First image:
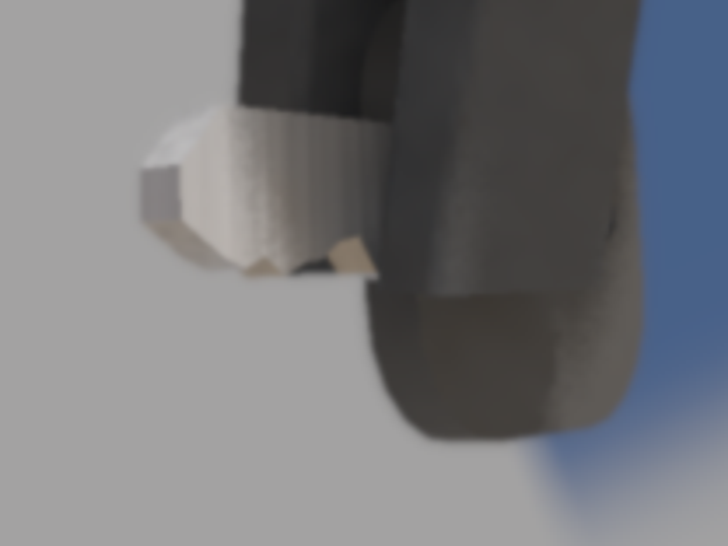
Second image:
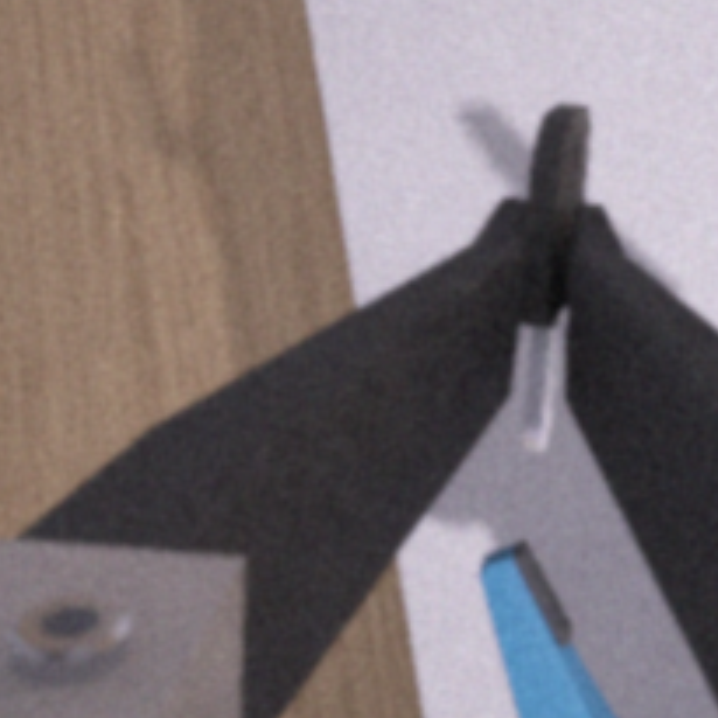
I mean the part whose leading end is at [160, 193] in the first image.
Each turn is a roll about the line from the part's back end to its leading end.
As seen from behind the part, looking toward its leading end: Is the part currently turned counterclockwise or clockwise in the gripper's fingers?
clockwise
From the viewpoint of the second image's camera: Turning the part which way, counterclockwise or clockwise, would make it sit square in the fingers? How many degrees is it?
counterclockwise, 9°
